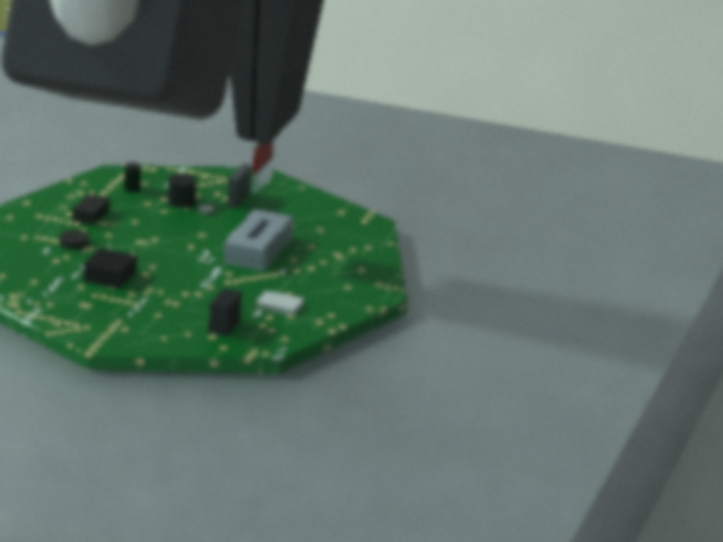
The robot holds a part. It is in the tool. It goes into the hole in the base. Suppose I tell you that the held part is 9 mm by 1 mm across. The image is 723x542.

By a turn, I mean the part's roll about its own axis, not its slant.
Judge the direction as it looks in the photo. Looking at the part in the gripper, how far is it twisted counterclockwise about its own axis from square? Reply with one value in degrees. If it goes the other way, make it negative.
0

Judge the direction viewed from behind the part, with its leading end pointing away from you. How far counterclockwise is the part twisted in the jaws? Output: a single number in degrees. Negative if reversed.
0
